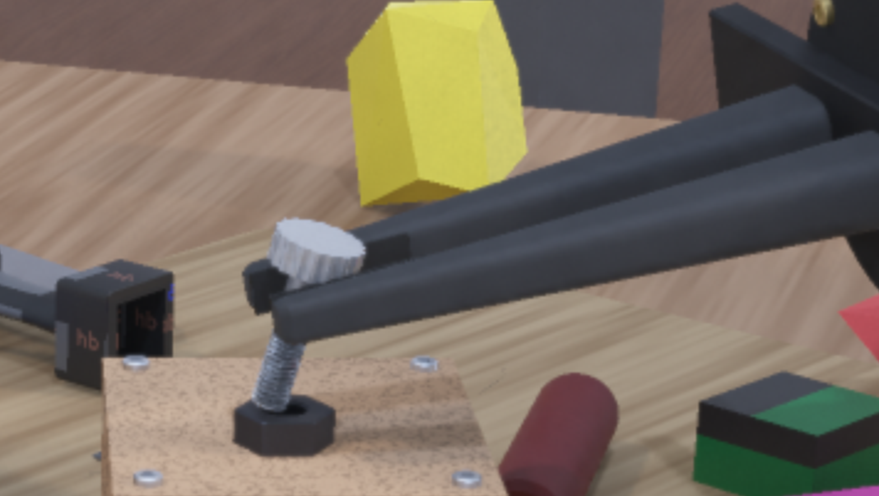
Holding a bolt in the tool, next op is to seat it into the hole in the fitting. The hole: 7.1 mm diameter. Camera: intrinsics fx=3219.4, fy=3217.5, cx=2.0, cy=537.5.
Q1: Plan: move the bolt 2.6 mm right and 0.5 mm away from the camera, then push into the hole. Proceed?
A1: No. Swing the bolt's rear end 15 degrees left and 4 degrees away from the camera, pivoting on its lower end. Then make that move, and push it straight in.
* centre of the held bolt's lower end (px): (268, 402)
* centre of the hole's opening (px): (284, 407)
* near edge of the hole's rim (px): (284, 414)
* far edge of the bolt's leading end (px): (269, 396)
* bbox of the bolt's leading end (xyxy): [251, 394, 286, 411]
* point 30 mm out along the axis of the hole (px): (290, 223)
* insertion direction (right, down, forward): [0.00, 0.93, 0.36]
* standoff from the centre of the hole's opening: 0.9 mm
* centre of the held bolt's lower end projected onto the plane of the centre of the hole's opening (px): (268, 408)
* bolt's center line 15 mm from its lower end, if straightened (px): (271, 311)
